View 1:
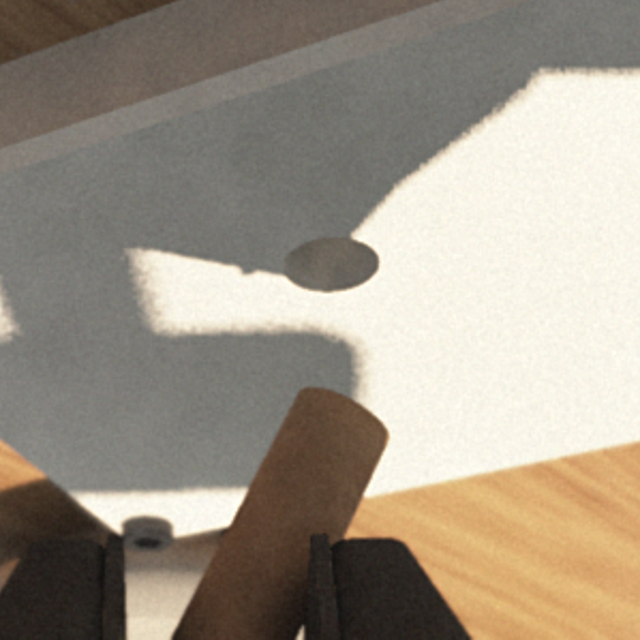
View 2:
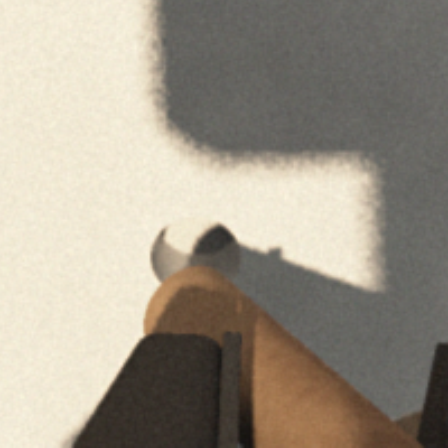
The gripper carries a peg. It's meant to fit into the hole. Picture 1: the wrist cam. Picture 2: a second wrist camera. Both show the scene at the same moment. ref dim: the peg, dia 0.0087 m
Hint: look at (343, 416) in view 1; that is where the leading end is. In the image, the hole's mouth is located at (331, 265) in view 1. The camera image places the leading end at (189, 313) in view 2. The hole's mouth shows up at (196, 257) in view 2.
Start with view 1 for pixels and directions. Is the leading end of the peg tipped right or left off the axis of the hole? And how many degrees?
right, 29 deg
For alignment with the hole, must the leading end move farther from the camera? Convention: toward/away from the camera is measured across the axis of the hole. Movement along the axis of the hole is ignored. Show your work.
View 1: leading end at (343, 416), hole at (331, 265)
View 2: leading end at (189, 313), hole at (196, 257)
Let g be the gap along the axis, d the offset away from view 1's camera, and s the offset to the right in view 1
s ≈ -0.2 mm
In view 1 it looks 13.0 mm out along the axis: 0.83 g + 0.56 d = 13.0
In view 2 it looks 4.7 mm out along the axis: 0.51 g - 0.85 d + 0.13 s = 4.7
Solving: g = 13.8 mm, d = 2.7 mm
Answer: no
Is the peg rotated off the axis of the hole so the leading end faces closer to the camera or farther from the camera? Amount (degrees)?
closer, 2 deg
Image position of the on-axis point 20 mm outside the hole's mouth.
(350, 468)
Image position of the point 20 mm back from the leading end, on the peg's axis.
(237, 630)
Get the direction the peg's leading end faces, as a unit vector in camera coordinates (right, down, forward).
[0.48, -0.73, 0.49]
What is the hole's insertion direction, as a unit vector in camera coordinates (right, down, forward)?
[0.00, -0.76, 0.65]
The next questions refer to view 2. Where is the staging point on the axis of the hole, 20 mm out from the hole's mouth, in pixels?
(186, 384)
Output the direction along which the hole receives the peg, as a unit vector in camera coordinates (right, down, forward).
[-0.04, -0.28, 0.96]
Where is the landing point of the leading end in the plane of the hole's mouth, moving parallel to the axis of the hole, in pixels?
(195, 232)
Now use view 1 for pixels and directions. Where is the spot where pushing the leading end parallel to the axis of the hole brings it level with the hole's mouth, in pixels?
(330, 282)
